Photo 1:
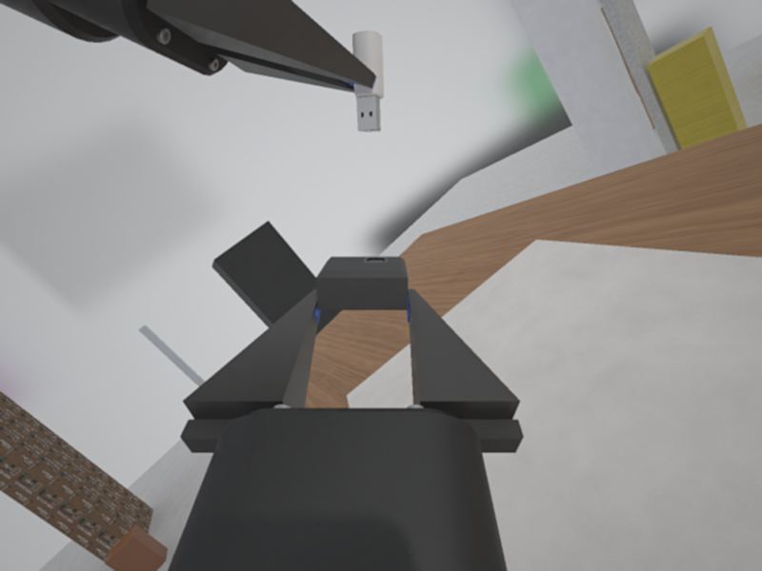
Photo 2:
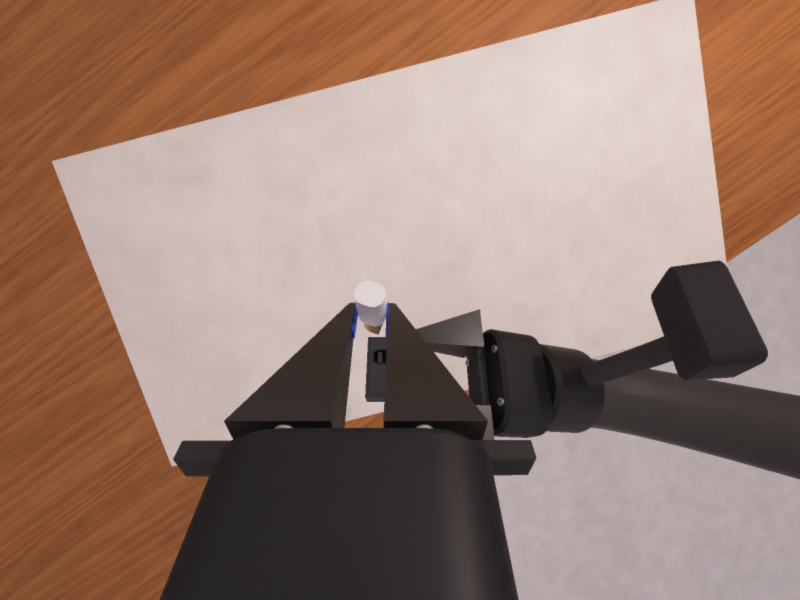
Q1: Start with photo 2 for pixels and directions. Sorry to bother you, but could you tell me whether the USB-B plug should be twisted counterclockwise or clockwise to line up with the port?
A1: Counterclockwise
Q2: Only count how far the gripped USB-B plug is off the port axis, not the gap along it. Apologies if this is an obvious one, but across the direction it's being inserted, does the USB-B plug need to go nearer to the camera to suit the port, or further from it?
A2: further
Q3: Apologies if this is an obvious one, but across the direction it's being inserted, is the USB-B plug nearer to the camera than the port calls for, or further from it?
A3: nearer
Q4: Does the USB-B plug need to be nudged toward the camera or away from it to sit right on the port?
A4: Away from it
